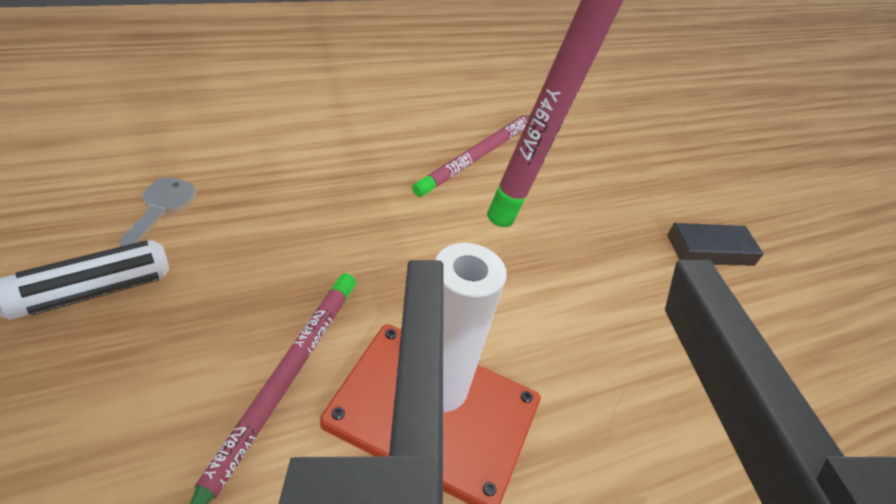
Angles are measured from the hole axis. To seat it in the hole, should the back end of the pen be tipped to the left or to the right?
left
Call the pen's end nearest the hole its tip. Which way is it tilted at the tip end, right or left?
left
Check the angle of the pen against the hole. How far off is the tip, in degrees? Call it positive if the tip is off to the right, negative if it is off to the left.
-7°
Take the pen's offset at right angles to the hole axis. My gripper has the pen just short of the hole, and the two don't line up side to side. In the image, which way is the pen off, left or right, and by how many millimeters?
Right, 4.4 mm
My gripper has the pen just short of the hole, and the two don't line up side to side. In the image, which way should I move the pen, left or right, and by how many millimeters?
Left, 4.4 mm
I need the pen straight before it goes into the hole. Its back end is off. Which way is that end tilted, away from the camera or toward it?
Away from the camera.
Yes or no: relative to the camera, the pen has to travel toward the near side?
No
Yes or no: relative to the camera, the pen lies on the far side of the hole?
No
